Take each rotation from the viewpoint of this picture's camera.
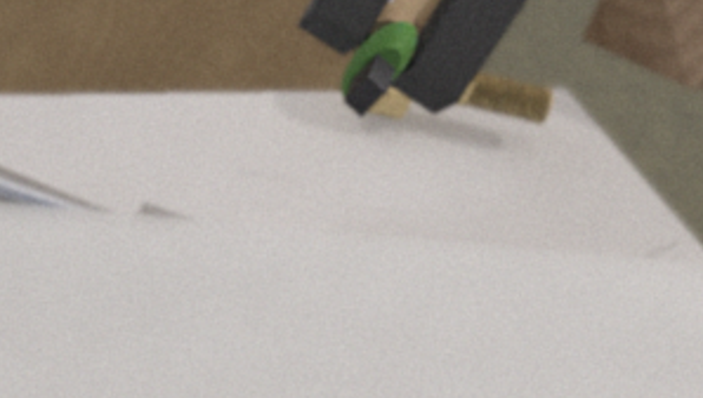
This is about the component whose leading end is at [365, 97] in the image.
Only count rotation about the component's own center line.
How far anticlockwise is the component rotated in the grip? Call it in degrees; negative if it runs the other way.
-9
